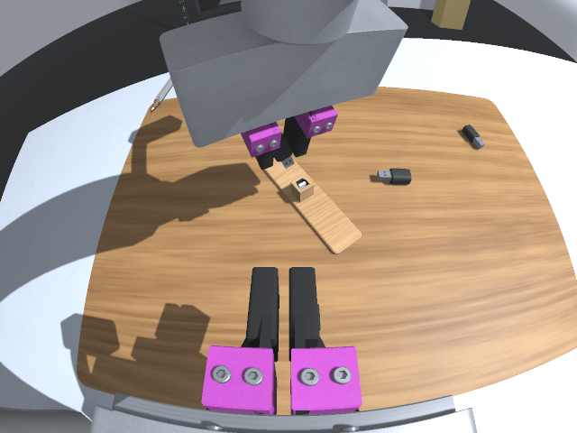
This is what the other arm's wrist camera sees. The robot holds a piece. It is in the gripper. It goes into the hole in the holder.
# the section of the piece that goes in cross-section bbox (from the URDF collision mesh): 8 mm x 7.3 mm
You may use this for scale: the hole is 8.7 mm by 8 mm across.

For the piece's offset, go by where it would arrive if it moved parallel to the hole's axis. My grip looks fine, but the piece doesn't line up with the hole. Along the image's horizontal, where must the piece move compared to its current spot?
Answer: To the right of it.

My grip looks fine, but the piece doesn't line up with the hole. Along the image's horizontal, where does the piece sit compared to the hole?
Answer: To the left of it.

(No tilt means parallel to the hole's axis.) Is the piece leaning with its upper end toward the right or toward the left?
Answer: Its upper end is leaning toward the left.

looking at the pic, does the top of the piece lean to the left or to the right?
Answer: left
